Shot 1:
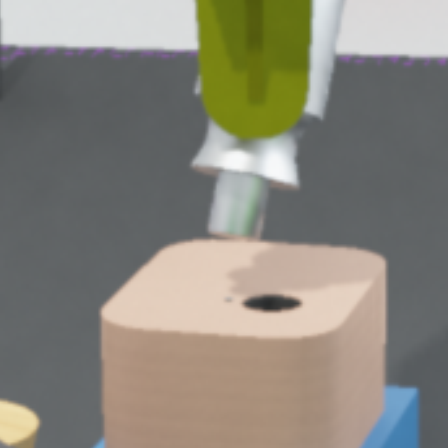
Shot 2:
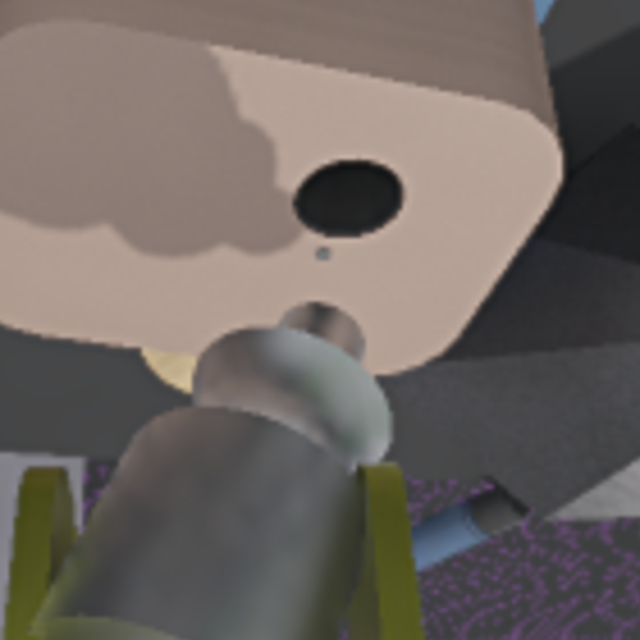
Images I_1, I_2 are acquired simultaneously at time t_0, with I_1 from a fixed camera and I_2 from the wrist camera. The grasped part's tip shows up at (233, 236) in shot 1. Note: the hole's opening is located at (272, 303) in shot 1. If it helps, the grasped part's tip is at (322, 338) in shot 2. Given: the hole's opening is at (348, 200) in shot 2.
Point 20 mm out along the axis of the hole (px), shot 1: (271, 208)
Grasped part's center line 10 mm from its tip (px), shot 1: (242, 188)
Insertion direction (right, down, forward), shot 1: [0.00, 0.95, 0.31]
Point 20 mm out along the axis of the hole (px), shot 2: (360, 344)
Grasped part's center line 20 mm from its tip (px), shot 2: (267, 458)
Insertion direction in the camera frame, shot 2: [-0.01, -0.90, 0.43]
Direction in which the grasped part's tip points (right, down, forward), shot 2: [0.34, -0.75, 0.57]
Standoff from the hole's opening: 13.3 mm
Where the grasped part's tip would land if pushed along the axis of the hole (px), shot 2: (316, 247)
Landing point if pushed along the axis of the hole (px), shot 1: (233, 299)
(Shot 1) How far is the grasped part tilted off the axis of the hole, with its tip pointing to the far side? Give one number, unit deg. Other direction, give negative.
-20.8
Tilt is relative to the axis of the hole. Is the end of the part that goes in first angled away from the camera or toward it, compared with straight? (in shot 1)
toward
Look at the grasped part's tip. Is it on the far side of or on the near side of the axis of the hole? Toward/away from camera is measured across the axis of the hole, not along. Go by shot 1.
Far side
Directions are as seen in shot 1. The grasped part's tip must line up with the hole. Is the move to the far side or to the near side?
Near side
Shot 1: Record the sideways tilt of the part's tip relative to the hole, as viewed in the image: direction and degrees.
Left, 11.5°
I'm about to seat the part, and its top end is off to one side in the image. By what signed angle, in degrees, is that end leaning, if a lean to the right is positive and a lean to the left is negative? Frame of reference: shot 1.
11.5°
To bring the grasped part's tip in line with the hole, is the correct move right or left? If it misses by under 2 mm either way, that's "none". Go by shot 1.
Right
